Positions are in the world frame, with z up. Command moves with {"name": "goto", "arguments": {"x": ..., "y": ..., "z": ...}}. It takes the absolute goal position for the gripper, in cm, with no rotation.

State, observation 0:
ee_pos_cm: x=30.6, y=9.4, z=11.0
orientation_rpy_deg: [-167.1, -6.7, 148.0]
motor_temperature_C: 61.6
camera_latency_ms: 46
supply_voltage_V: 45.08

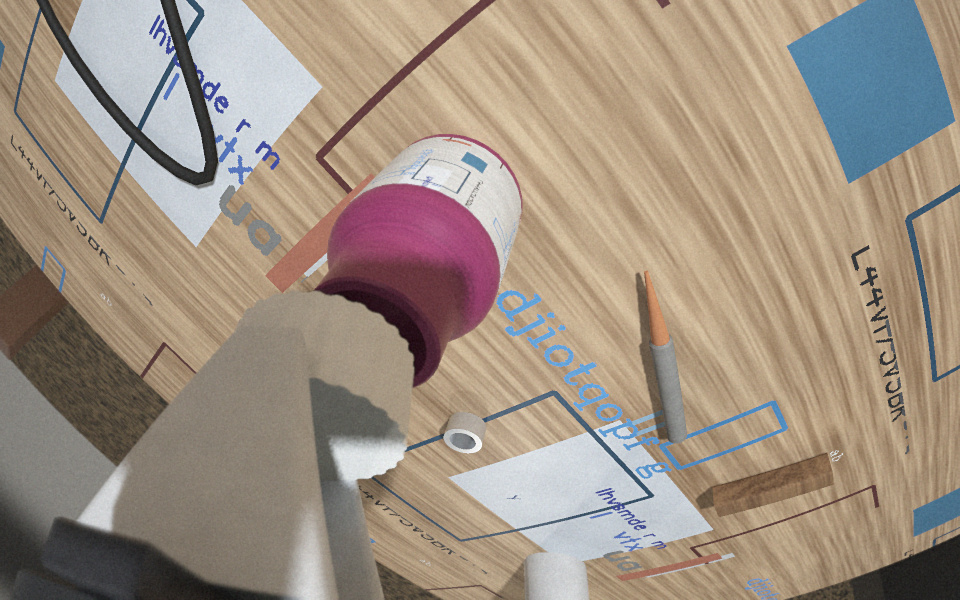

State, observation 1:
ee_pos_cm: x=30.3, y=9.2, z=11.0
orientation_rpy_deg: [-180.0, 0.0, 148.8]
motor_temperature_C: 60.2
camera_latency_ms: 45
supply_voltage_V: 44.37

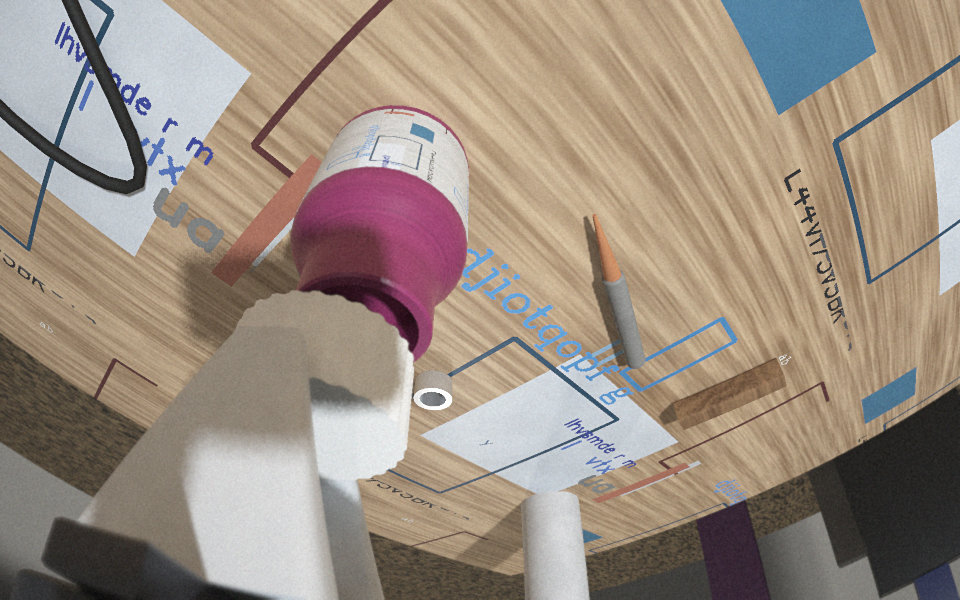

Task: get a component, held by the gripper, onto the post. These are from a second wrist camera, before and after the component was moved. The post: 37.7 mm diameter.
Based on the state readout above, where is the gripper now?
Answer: x=30.3, y=9.2, z=11.0
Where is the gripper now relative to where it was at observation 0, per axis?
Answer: x=-0.3, y=-0.2, z=0.0
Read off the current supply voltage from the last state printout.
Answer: 44.37 V
